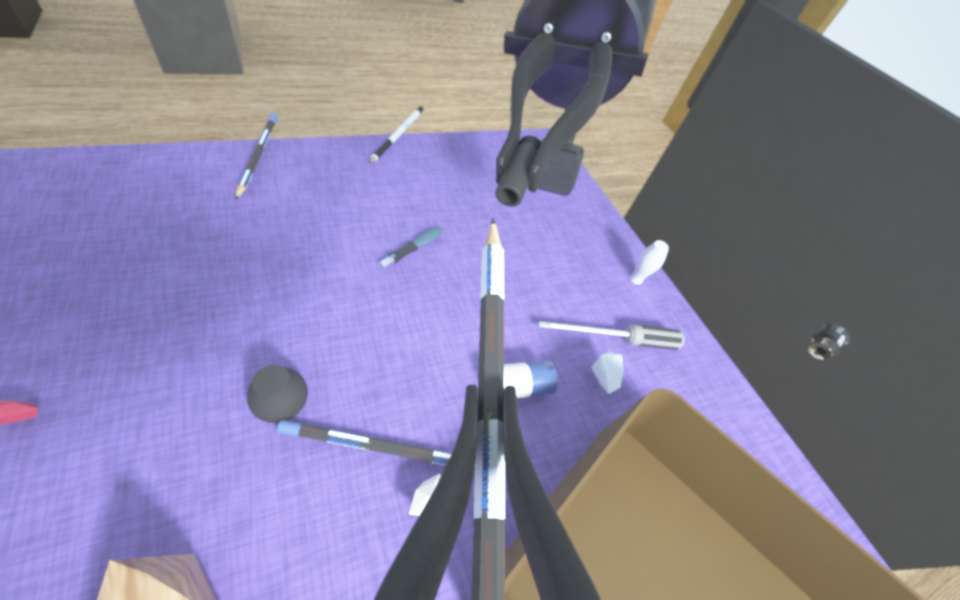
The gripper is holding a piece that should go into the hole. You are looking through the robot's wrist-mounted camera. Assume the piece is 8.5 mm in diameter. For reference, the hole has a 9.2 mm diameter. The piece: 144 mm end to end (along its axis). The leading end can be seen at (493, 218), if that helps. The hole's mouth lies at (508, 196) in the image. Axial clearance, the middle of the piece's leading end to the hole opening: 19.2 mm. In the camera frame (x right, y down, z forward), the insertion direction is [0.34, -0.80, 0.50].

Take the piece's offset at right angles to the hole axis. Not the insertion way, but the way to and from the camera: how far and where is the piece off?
5 mm too close to the camera

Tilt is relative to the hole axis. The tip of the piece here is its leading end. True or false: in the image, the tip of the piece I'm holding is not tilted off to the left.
False

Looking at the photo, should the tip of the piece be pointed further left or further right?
It should be pointed further right.
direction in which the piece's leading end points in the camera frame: [0.03, -0.85, 0.53]
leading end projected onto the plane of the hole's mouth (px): (507, 187)
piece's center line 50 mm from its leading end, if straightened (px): (447, 316)
